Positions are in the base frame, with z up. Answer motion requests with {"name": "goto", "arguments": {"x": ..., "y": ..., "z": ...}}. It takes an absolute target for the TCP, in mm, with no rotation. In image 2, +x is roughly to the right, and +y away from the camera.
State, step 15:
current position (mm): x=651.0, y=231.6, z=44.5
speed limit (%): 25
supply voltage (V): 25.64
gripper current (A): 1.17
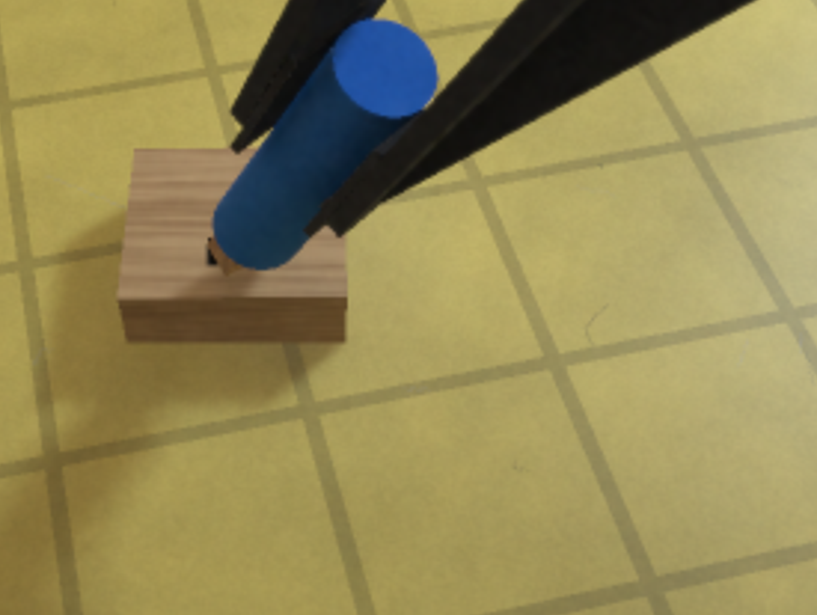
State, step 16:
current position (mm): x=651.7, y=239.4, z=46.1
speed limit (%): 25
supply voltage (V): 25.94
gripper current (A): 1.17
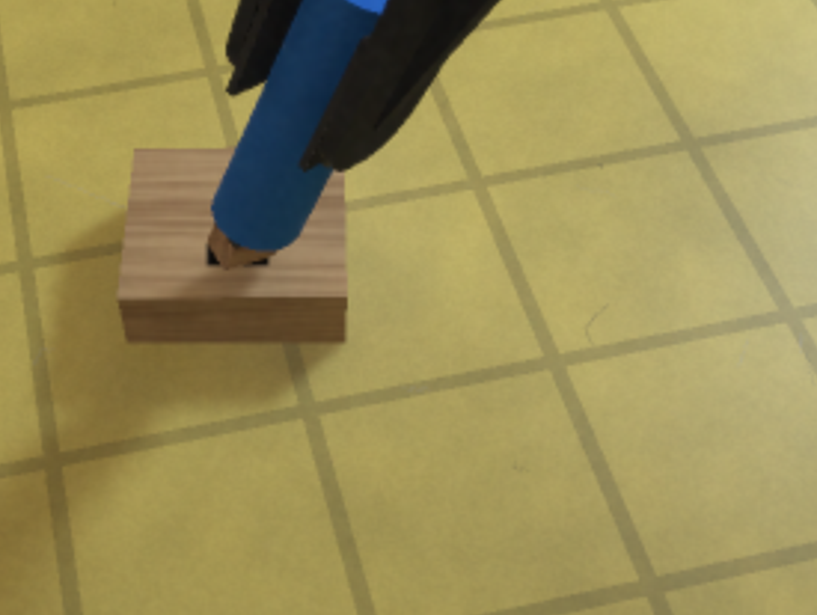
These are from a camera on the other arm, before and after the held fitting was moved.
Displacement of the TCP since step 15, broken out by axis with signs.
x=0.7, y=7.8, z=1.6
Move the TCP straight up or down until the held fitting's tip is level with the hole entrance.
{"name": "goto", "arguments": {"x": 651.7, "y": 239.4, "z": 42.4}}
